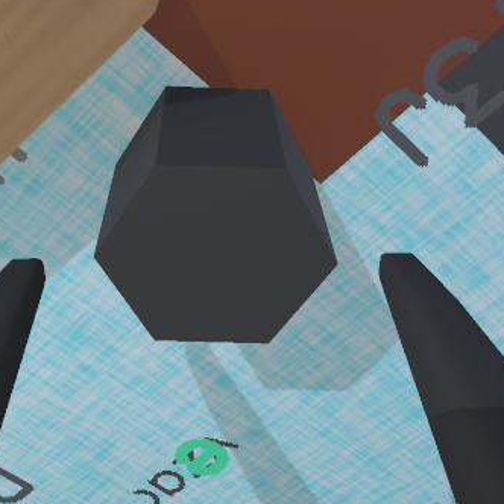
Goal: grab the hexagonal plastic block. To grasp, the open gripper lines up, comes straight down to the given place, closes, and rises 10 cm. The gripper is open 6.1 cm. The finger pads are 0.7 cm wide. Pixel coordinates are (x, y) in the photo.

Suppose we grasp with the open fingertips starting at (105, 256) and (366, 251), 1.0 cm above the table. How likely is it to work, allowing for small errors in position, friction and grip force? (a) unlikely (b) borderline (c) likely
b
